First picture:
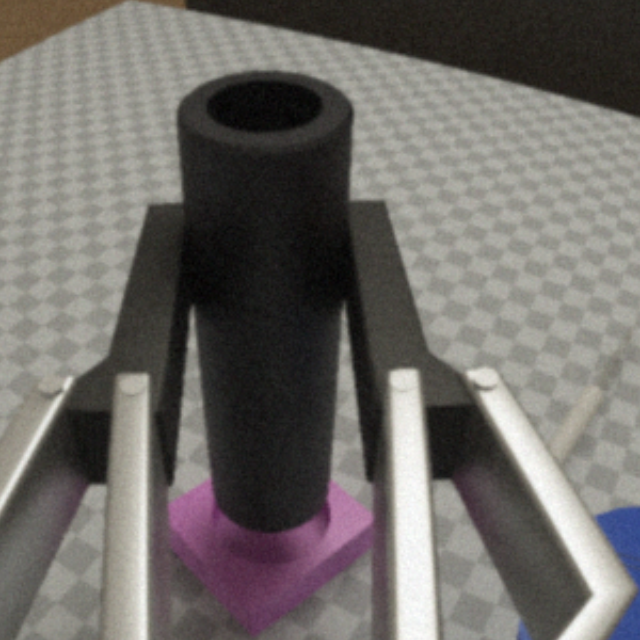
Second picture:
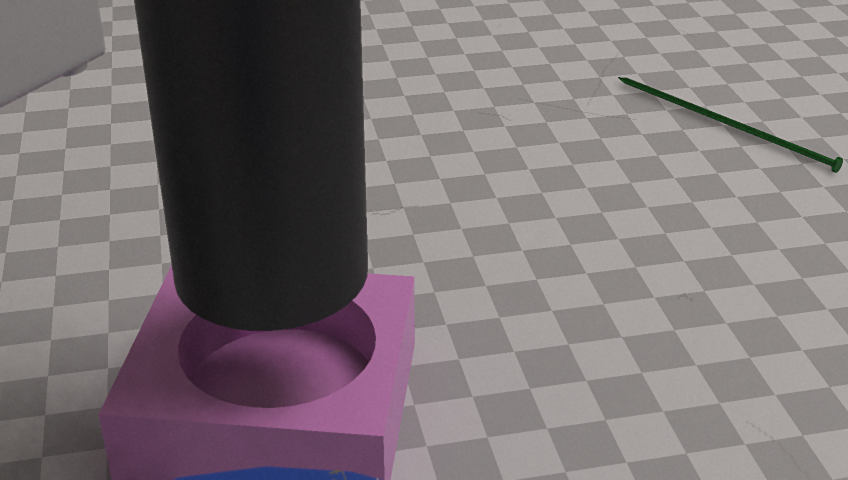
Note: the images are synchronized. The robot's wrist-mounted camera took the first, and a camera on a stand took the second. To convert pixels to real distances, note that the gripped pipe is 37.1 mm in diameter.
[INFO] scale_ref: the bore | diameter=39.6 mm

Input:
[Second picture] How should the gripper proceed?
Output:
It's lined up and straight, so push it straight in.
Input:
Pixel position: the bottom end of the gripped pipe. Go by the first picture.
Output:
(270, 484)
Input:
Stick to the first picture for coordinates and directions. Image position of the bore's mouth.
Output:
(271, 513)
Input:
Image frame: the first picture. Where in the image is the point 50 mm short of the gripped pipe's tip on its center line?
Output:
(269, 377)
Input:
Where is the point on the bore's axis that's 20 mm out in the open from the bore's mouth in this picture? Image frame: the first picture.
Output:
(270, 479)
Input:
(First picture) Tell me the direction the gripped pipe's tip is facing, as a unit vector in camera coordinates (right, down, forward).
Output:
[0.02, 0.82, 0.58]
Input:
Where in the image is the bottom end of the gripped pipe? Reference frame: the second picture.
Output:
(271, 271)
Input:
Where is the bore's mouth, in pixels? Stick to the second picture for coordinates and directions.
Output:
(277, 341)
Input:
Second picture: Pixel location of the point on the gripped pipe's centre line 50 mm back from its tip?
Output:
(251, 30)
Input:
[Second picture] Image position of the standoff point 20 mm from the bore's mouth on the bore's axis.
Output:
(270, 259)
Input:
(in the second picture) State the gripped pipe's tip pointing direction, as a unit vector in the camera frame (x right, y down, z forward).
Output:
[0.00, 0.83, 0.56]
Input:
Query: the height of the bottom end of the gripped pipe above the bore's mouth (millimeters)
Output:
17 mm
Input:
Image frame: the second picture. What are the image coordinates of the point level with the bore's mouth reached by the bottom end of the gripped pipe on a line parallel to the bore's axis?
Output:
(277, 341)
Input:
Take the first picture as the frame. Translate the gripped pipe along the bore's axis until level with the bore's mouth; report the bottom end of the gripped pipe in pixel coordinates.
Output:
(271, 513)
